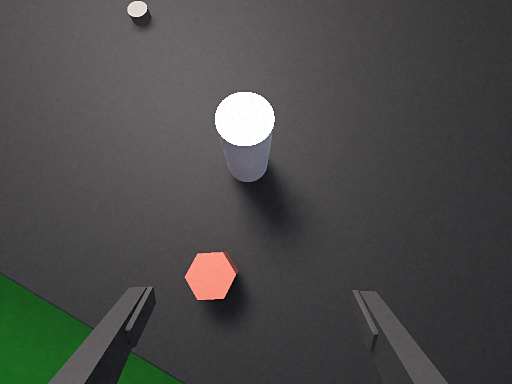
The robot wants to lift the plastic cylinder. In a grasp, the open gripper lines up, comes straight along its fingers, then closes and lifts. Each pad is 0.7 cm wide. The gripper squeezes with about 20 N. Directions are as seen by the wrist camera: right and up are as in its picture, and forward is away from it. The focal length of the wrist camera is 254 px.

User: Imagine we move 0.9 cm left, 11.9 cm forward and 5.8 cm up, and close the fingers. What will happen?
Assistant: It slips out as the fingers close.

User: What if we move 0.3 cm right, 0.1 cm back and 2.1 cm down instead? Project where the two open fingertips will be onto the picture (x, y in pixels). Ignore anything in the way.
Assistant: [163, 360] and [359, 363]

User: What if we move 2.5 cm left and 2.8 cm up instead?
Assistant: [79, 208] and [274, 212]

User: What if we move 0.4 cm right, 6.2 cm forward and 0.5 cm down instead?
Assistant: [205, 259] and [317, 261]
